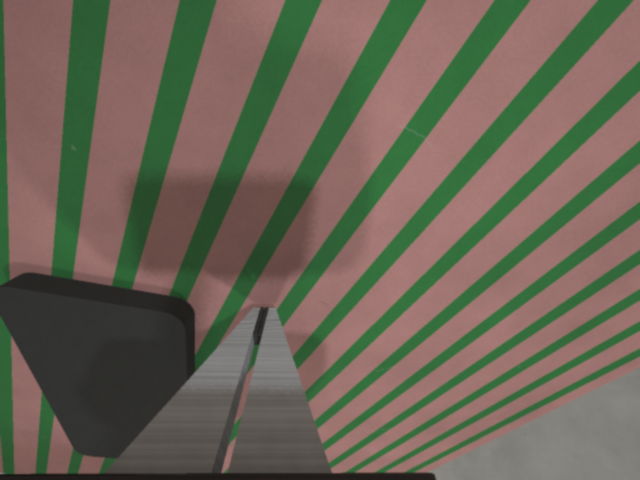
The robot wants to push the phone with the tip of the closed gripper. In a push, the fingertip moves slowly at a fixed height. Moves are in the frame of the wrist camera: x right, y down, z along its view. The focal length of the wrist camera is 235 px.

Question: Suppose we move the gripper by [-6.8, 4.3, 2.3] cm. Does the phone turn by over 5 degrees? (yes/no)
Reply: yes
